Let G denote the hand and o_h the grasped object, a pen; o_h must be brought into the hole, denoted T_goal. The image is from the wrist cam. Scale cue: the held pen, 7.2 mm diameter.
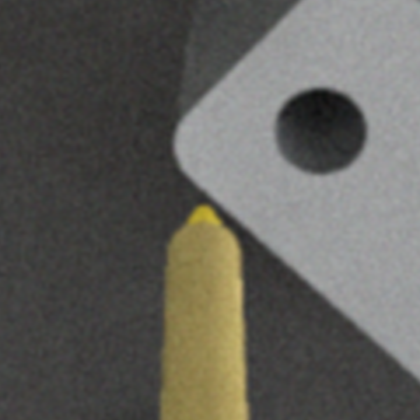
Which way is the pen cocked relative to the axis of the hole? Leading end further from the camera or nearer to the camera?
further
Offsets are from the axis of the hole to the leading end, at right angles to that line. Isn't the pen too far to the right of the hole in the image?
No
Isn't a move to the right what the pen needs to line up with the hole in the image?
Yes
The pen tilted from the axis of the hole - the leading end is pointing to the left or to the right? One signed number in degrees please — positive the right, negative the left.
-2
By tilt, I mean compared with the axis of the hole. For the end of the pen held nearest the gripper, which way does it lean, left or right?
right
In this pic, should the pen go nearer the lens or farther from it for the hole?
Nearer
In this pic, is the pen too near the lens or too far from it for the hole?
Too far
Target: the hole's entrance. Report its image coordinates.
(320, 131)
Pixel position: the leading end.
(203, 204)
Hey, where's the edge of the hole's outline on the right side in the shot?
(367, 133)
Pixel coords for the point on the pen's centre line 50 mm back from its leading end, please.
(203, 401)
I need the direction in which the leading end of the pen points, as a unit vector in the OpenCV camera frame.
[0.00, -0.23, 0.97]
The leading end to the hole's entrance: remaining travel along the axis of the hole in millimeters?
20 mm
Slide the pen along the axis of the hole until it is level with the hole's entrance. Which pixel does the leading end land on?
(210, 134)
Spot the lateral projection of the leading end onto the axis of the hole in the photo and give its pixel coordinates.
(322, 201)
